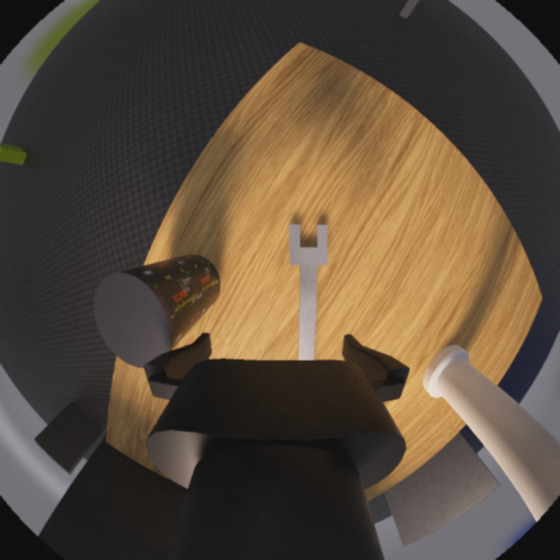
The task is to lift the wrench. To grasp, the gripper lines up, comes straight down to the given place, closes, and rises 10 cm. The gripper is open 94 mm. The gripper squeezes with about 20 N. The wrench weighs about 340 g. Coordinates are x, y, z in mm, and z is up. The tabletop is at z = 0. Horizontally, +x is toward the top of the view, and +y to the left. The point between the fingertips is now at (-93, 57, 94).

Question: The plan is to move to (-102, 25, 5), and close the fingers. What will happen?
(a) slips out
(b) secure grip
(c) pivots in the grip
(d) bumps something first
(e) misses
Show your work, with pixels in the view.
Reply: Open fingertips: (264, 314) and (348, 313)
Their height above the table: 5 mm
Way in: clear.
The fingers overlap it by 5 mm from their tips.
Width at the pads: 17 mm
Once gripped, the pads press on it head-on.
Weight: about 340 g
Center of mass: (307, 314), 0 mm horizontally from the middle of where it's gripped
The pads can hold that.
Answer: b

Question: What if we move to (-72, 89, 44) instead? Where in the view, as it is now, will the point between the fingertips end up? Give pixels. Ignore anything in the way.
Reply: (241, 297)

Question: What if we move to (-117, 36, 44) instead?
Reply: (299, 342)

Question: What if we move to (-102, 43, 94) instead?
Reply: (297, 356)

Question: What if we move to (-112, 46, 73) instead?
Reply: (290, 354)
